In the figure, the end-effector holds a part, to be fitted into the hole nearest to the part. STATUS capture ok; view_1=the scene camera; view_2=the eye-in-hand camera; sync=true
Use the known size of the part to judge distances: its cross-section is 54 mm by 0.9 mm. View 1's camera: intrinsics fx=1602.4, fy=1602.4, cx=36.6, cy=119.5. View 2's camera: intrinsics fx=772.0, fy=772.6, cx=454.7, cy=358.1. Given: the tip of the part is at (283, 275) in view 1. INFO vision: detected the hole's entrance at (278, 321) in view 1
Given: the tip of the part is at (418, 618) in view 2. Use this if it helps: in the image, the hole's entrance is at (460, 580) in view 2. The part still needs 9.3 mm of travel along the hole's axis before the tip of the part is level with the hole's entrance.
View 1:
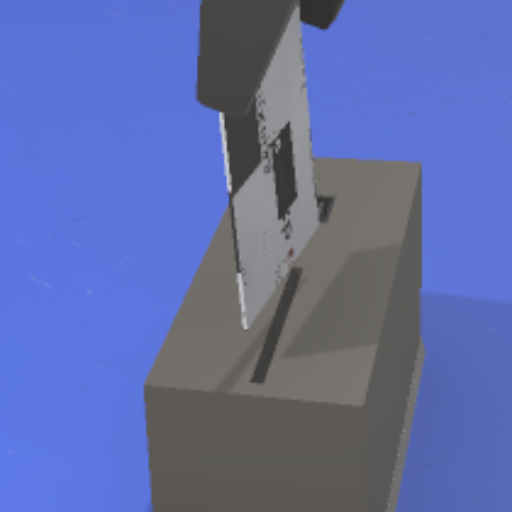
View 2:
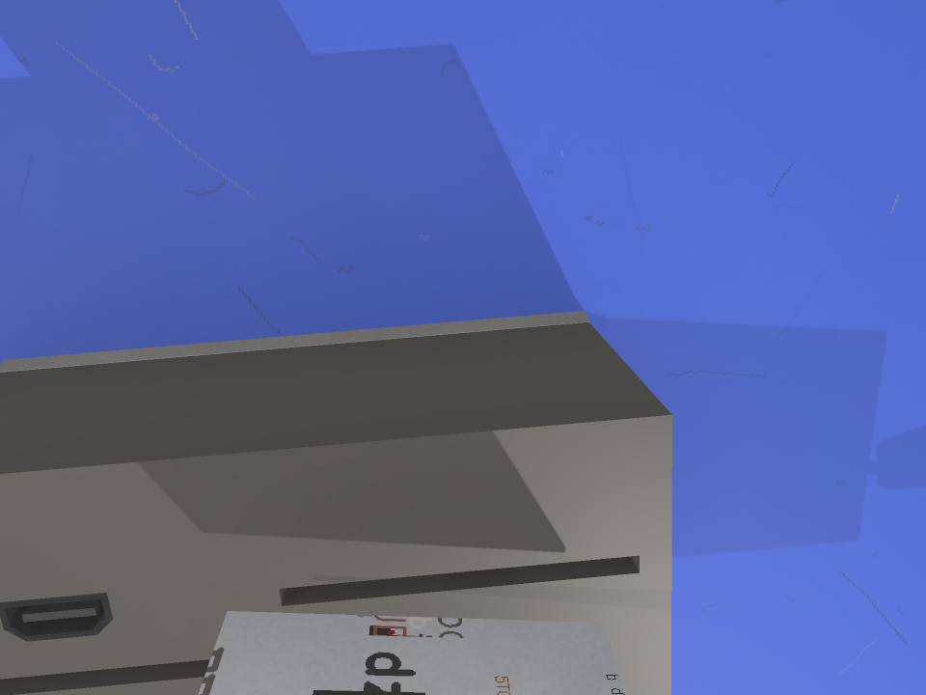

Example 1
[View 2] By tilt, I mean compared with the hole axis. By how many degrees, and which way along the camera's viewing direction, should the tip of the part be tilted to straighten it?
3° away from the camera
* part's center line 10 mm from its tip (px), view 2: (419, 668)
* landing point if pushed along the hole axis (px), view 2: (418, 582)
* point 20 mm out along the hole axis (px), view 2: (468, 665)
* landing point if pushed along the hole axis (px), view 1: (284, 308)
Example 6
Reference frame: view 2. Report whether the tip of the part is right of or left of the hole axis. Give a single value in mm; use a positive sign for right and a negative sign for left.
-7
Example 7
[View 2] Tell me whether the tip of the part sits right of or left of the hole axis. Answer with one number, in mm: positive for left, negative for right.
7
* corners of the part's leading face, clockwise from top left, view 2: (237, 610), (593, 621), (592, 626), (237, 615)
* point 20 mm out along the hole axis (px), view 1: (276, 248)
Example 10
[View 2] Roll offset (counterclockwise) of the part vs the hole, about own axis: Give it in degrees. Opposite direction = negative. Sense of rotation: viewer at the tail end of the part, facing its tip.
-9
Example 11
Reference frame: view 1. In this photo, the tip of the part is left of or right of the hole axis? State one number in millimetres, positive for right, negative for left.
2
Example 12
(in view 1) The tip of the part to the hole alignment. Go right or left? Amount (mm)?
left, 2 mm
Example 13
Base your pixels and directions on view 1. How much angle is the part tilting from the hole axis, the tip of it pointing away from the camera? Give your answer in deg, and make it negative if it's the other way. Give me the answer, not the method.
0
